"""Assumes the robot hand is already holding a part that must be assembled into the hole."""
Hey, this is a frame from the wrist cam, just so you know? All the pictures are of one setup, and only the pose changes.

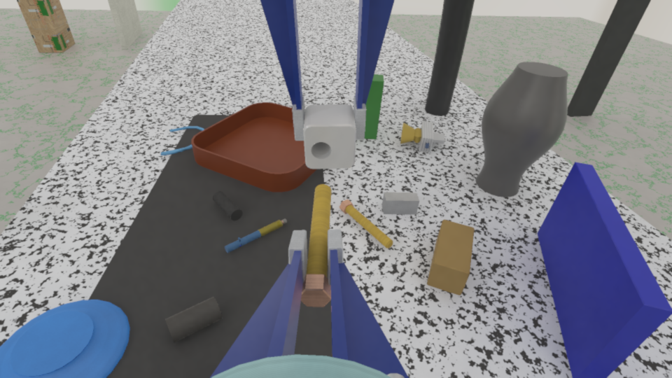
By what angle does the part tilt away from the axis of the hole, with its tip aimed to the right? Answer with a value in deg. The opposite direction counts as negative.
+2.9
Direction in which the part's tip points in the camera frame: [0.02, -0.63, 0.77]

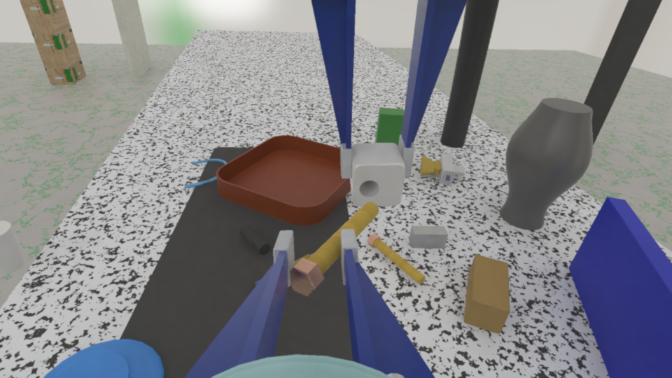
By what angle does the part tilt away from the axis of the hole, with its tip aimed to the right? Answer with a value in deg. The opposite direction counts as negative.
+29.0
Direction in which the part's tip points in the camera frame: [0.50, -0.39, 0.78]

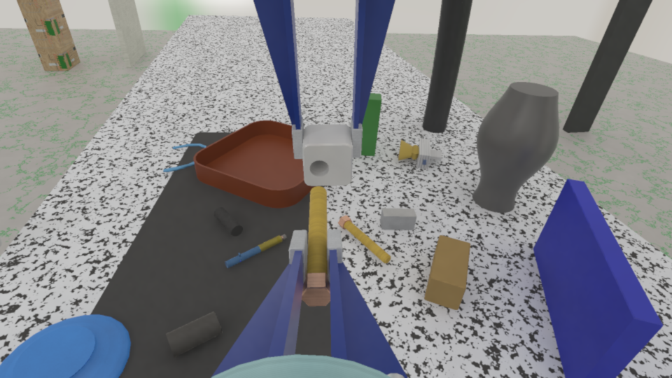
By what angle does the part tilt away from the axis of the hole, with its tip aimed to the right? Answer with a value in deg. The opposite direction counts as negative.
0.0
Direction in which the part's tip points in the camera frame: [-0.03, -0.61, 0.79]

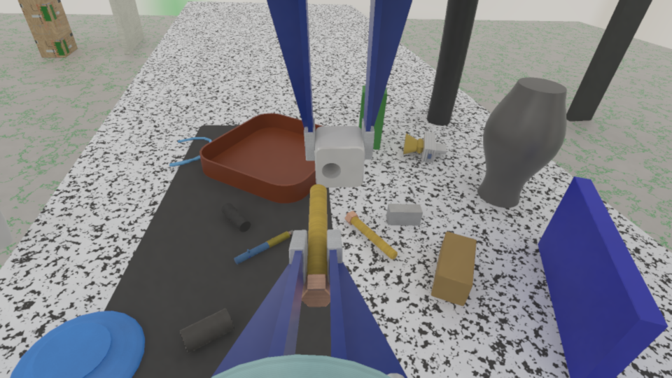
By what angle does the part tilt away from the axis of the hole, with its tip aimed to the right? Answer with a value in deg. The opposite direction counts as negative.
0.0
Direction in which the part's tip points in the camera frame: [-0.03, -0.63, 0.77]

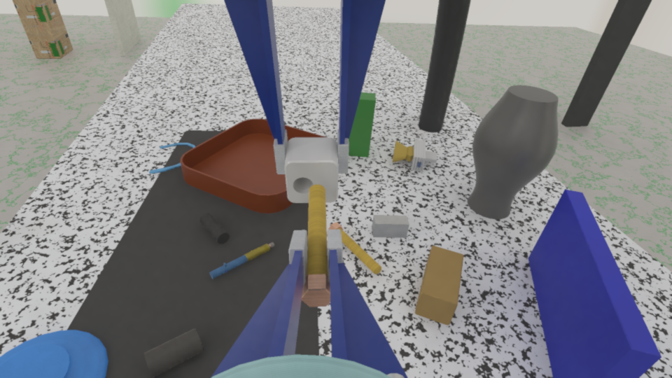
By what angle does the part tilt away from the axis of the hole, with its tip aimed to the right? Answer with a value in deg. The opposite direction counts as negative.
-0.8
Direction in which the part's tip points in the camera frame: [-0.04, -0.63, 0.77]

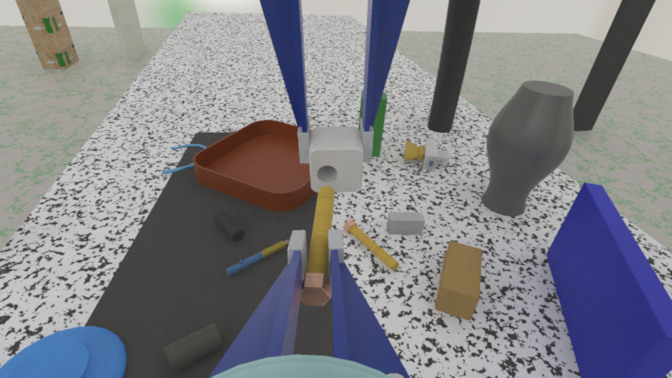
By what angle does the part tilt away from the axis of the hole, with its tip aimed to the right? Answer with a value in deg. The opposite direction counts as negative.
+4.8
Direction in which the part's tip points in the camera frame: [0.06, -0.61, 0.79]

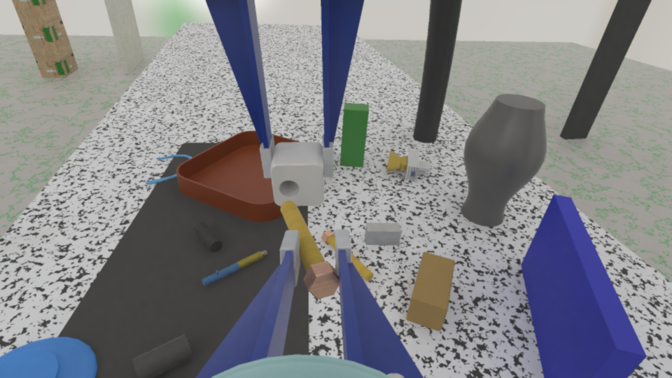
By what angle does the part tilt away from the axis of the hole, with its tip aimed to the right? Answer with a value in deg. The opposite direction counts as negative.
-15.3
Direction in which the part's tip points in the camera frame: [-0.33, -0.41, 0.85]

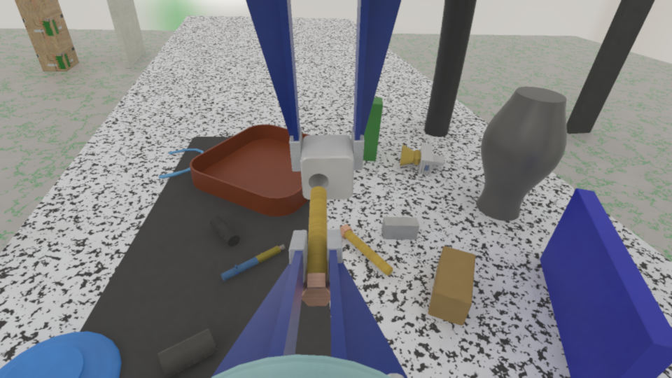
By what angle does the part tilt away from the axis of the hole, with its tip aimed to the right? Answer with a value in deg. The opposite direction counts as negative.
0.0
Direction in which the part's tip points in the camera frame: [-0.03, -0.61, 0.79]
